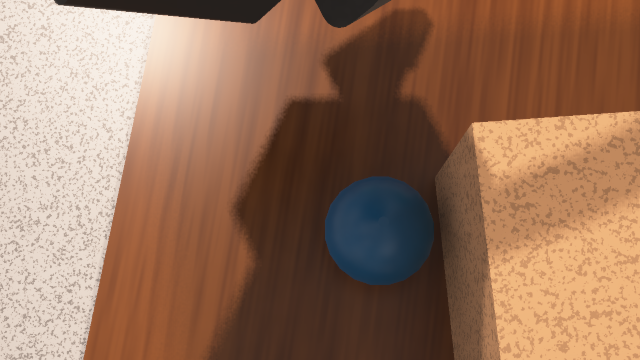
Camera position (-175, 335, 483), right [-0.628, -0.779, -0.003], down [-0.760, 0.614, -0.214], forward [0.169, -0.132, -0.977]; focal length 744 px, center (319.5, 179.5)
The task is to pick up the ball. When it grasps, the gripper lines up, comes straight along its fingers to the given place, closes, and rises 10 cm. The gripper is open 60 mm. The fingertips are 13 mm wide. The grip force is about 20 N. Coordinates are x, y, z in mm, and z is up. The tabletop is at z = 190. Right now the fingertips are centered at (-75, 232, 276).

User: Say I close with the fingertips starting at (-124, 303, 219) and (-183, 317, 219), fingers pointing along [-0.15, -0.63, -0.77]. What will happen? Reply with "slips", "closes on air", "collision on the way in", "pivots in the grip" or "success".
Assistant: slips
